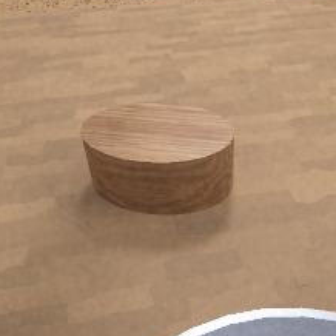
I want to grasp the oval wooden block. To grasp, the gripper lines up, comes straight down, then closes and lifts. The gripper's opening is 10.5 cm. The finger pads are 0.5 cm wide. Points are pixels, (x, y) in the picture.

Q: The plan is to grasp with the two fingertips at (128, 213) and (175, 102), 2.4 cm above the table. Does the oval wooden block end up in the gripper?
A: Yes.
